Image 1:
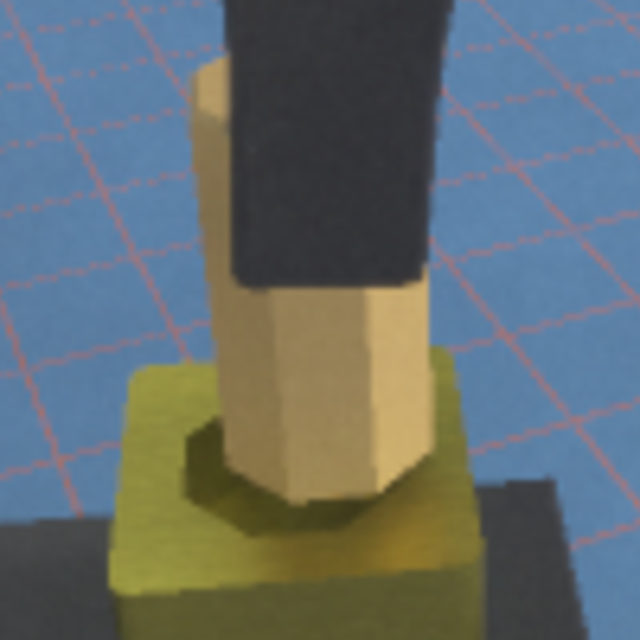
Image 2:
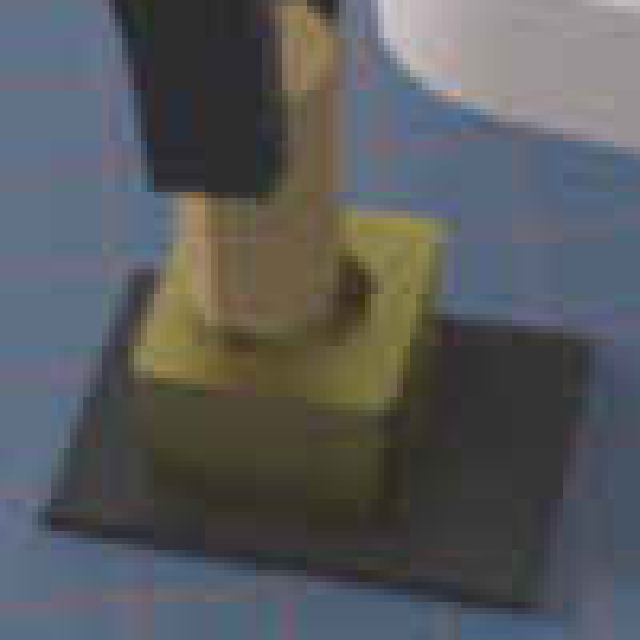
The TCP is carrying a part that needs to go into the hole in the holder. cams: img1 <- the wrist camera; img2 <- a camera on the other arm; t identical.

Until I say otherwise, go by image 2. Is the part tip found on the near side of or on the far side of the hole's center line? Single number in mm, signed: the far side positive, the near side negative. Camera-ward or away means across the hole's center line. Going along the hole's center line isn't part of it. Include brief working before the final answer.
Image 2: leading end at [262, 281], hole at [288, 295]
Image 1: leading end at [329, 437], hole at [294, 457]
Let g be the gap along the axis, d the offset away from image 2's camera, and s the offset to the right in image 2
s ≈ -3.2 mm
In image 2 it looks 1.7 mm out along the axis: 0.68 g + 0.73 d + 0.01 s = 1.7
In image 1 it looks 1.5 mm out along the axis: 0.77 g - 0.62 d - 0.14 s = 1.5
Solving: g = 1.9 mm, d = 0.6 mm
Answer: 0.6
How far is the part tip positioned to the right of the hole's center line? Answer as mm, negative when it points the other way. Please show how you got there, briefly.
Leading end at [262, 281], hole at [288, 295]
Gap along the axis ≈ 1.9 mm
Pushed straight in, it lands at [262, 292]
Its miss has a component of 26.3 px left
Scale that way ≈ 8.29 px/mm
Offset = 26.3 / 8.29 = 3.2 mm
Answer: -3.2
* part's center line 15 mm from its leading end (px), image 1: [319, 301]
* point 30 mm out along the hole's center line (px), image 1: [270, 175]
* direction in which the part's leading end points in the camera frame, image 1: [0.00, 0.85, 0.52]
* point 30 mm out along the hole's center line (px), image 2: [285, 109]
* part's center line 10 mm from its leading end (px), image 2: [260, 222]
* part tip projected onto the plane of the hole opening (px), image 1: [330, 453]
